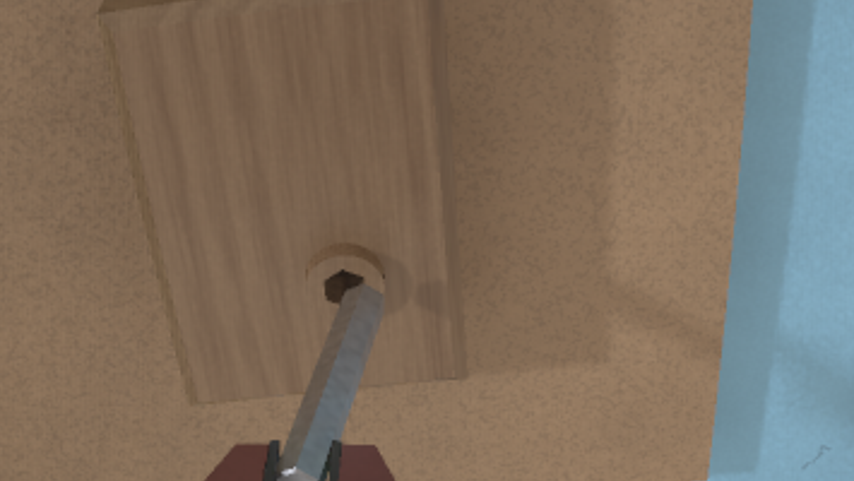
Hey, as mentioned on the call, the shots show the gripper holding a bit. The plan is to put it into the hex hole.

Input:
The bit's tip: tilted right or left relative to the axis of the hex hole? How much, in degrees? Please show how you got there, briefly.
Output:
Tip at (365, 300)
30 mm back along its center line: (300, 477)
If it were straight, that would be at (370, 479)
The difference has a component of 70.1 px left
At about 10.32 px/mm, that's 70.1 / 10.32 = 6.8 mm
Its back end leans asin(6.8 / 30) = 13° that way, so its tip points right
Answer: 13° right
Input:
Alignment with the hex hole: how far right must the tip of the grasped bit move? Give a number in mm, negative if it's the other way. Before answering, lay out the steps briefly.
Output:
Tip at (365, 300), hex hole at (344, 288)
Gap along the axis ≈ 3.7 mm
Pushed straight in, it lands at (364, 282)
Its miss has a component of 20.3 px right
Scale that way ≈ 8.53 px/mm
Offset = 20.3 / 8.53 = 2.4 mm
Answer: -2.4
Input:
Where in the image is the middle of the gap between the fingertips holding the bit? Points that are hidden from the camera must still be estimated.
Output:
(307, 461)
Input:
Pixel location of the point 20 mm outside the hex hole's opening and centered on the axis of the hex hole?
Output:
(345, 396)
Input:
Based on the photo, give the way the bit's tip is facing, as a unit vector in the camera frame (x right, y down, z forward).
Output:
[0.13, -0.71, 0.69]
